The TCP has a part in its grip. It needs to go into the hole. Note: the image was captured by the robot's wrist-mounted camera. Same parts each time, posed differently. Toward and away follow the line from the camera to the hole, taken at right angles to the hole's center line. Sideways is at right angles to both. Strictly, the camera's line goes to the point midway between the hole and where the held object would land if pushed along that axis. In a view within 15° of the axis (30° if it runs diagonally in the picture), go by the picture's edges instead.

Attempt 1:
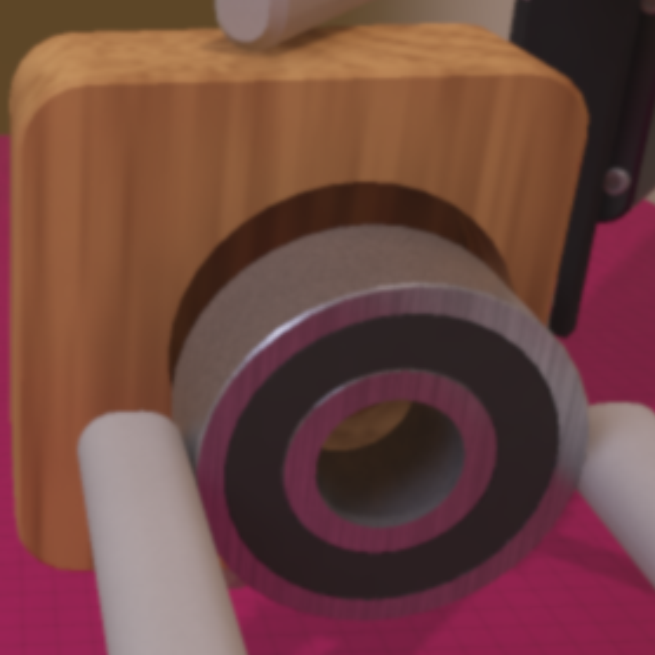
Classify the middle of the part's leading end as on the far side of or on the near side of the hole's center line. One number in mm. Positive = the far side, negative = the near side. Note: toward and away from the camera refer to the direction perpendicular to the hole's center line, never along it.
2
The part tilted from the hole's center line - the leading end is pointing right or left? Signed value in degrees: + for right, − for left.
-0.4
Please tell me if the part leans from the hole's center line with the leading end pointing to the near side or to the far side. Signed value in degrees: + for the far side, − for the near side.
0.4
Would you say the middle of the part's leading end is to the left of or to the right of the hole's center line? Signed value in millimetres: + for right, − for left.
-2
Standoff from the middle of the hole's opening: 7 mm

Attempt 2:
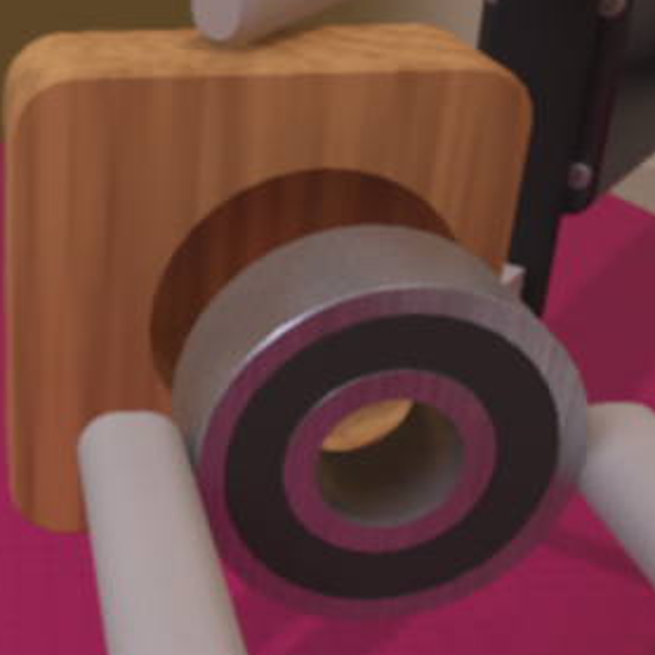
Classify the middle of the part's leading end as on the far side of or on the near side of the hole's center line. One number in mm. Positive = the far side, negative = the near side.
0
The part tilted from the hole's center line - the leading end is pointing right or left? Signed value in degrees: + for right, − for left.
0.0
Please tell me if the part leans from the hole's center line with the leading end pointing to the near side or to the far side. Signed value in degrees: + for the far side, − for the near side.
0.0
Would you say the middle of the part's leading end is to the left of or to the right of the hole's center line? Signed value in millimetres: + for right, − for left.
0
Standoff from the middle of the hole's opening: 21 mm

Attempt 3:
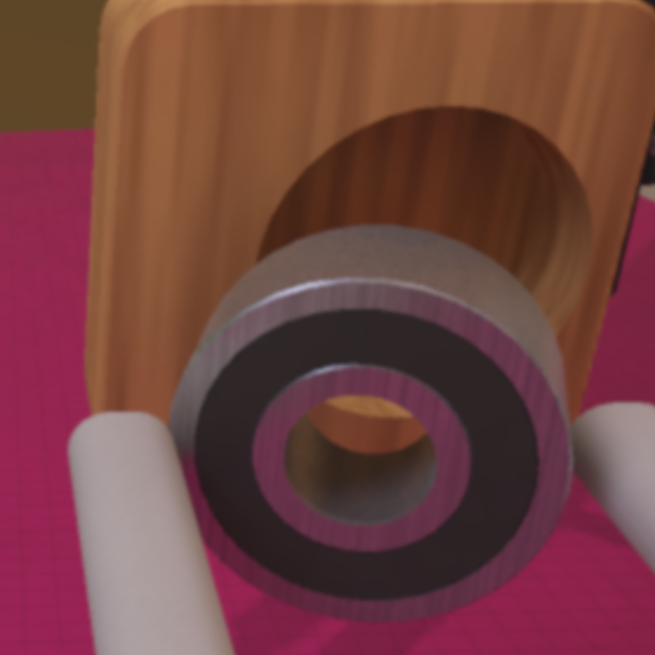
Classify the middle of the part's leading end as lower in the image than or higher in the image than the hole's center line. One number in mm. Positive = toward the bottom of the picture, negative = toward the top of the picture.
9
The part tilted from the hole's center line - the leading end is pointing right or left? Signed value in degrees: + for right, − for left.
19.5
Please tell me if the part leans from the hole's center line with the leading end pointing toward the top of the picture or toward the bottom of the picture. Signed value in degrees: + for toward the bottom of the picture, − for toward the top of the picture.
0.4
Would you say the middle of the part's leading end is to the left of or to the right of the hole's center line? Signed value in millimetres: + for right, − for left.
-10
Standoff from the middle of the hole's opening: 17 mm

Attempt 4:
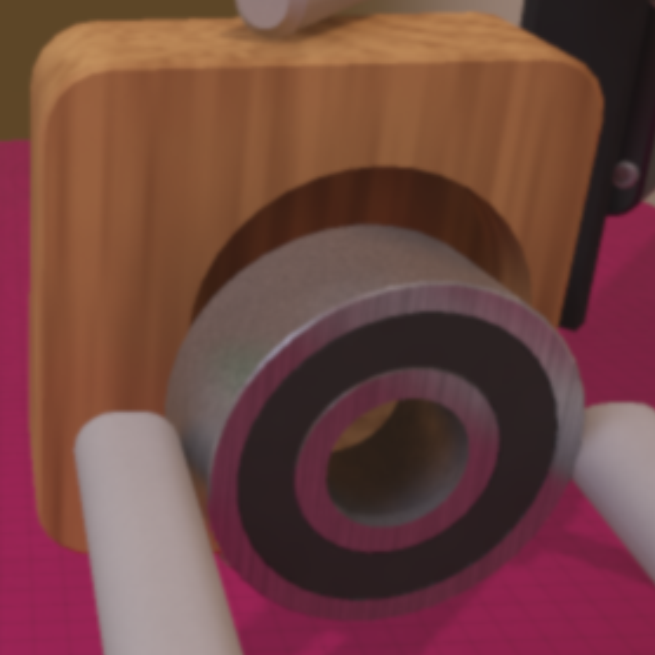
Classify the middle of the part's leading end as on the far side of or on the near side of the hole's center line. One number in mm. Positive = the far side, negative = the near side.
1
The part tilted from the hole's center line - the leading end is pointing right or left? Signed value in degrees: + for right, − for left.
-6.4
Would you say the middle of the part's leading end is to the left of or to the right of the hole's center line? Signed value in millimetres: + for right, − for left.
-6
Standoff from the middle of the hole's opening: 10 mm

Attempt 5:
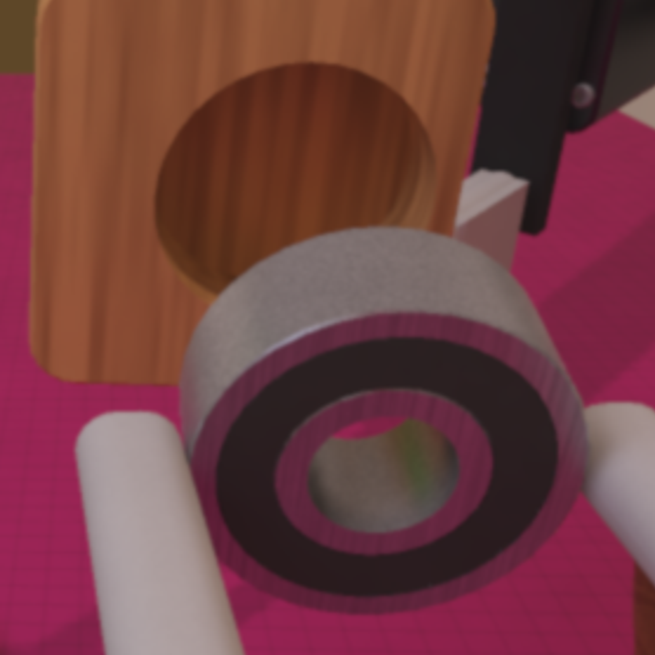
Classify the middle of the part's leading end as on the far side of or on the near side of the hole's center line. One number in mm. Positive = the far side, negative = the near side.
2
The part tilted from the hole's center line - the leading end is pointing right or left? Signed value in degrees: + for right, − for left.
3.3
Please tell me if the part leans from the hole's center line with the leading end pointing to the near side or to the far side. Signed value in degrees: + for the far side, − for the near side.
-4.1
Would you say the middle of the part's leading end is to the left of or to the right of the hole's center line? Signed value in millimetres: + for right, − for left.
-1
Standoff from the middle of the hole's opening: 56 mm

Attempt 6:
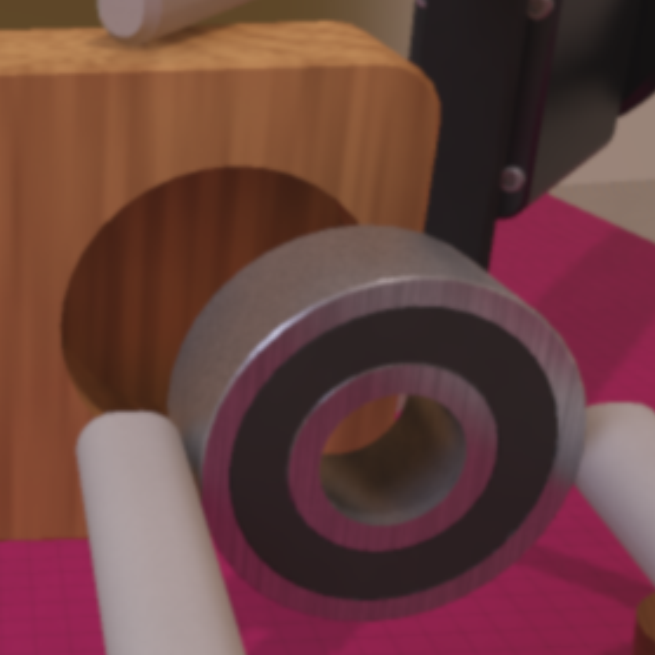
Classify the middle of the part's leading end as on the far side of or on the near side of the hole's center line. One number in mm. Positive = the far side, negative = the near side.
8
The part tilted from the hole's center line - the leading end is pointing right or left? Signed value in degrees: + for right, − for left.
-3.0
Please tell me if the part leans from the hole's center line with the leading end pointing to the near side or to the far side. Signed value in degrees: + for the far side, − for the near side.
0.4
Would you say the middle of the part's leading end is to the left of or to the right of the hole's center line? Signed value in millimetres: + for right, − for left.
9
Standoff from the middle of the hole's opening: 18 mm

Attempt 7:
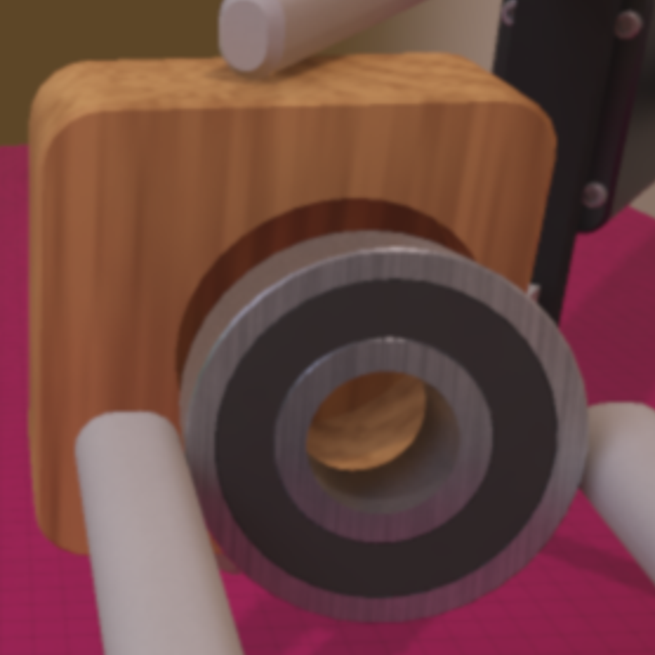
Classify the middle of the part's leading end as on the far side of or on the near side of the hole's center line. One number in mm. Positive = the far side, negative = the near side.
-3
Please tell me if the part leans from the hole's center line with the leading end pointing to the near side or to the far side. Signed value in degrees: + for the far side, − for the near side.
15.6
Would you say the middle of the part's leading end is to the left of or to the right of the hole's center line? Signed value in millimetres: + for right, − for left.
-1
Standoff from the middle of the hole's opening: 21 mm

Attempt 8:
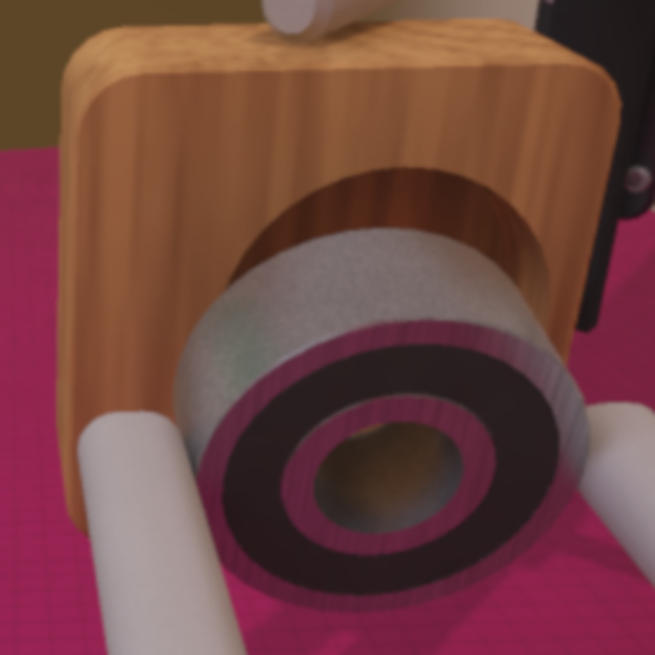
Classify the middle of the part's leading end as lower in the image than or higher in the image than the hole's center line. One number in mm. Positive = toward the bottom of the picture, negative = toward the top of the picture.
1
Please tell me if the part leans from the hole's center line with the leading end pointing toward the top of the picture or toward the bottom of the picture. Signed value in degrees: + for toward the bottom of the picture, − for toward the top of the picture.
-10.1
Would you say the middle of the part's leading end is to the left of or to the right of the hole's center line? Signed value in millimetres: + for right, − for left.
-8
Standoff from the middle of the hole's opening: 15 mm
